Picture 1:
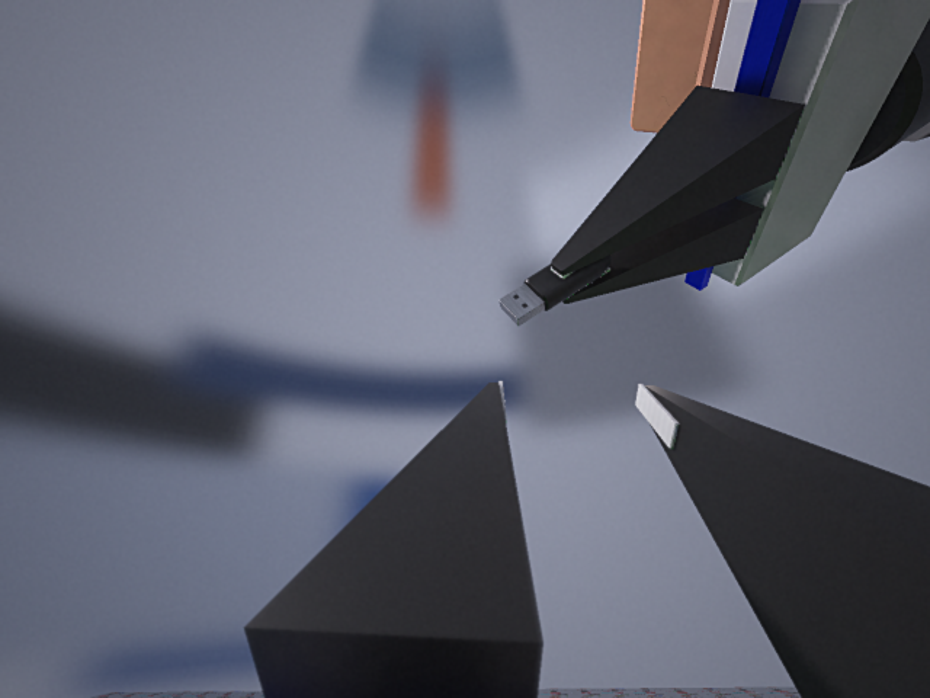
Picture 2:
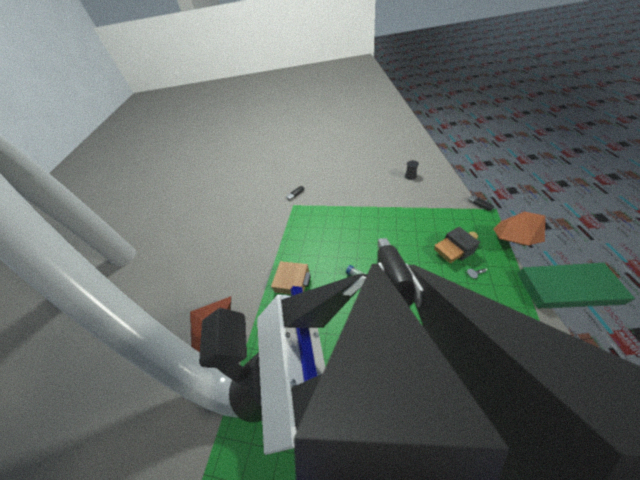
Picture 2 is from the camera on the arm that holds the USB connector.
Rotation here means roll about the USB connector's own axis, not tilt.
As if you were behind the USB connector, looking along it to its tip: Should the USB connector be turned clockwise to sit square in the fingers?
Yes
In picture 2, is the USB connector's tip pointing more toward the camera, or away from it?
Away
